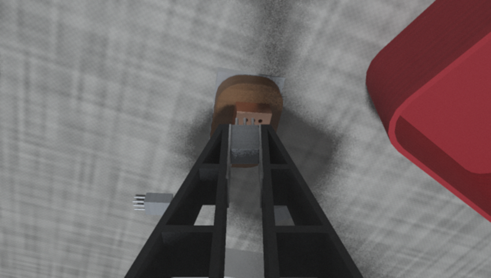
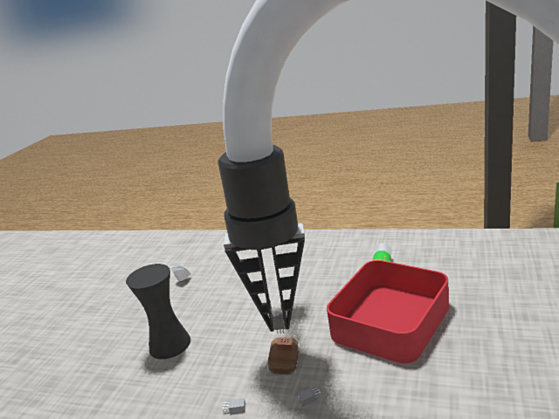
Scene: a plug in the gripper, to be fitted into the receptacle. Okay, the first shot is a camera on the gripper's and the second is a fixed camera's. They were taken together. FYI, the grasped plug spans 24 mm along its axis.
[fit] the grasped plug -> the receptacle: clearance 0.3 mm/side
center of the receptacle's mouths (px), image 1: (252, 123)
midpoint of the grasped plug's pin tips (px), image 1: (244, 122)
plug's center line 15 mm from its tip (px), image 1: (244, 143)
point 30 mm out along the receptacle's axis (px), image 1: (261, 166)
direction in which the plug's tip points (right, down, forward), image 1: [-0.01, -0.62, 0.78]
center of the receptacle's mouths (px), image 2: (284, 340)
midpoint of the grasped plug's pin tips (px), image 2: (280, 332)
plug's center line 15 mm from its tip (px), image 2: (278, 322)
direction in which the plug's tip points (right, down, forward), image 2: [0.13, 0.89, 0.43]
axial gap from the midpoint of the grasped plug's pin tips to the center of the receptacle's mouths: 7.2 mm
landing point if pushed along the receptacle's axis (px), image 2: (280, 337)
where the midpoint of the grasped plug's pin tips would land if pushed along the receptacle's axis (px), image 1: (243, 112)
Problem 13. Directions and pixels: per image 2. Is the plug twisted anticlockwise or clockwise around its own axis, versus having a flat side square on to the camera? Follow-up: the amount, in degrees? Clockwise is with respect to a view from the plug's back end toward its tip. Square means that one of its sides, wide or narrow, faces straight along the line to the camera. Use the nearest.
Can't tell exactly from this view: probably between 11 deg clockwise and 39 deg anticlockwise. A closer look or another angle would help.
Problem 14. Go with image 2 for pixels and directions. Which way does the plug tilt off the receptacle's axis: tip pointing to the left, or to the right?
right
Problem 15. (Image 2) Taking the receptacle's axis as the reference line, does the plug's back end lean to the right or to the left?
left
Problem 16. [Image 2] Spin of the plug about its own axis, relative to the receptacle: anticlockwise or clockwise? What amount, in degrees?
9 deg anticlockwise
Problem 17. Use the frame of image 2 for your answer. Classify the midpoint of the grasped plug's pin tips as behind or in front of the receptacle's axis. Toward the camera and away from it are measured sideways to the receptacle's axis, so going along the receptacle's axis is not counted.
behind
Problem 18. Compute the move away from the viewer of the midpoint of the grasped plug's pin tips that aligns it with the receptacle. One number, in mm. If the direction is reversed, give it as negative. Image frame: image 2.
-6.5
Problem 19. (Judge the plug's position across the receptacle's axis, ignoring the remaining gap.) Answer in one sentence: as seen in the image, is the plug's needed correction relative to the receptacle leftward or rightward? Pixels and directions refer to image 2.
Its needed correction is rightward.
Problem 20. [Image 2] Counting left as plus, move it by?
-4.7 mm
